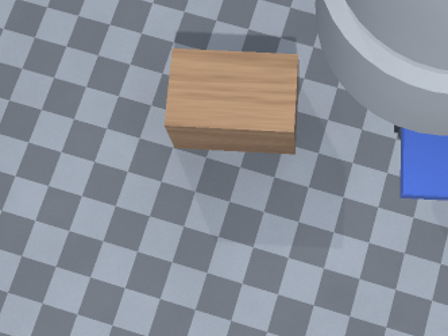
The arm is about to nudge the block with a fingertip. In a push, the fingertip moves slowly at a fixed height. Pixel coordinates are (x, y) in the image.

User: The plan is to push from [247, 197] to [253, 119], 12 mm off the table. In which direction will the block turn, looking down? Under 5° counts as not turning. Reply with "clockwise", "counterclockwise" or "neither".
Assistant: counterclockwise
